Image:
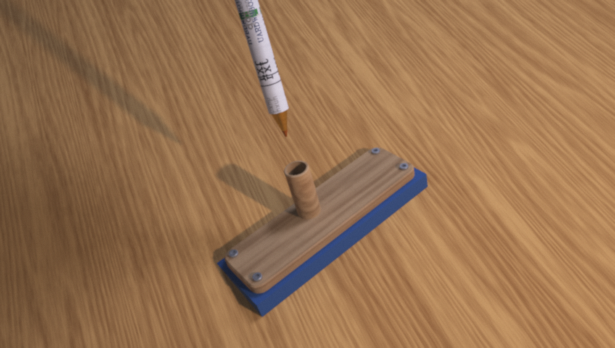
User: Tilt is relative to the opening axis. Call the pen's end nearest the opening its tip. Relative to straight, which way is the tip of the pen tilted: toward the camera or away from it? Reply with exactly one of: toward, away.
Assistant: toward
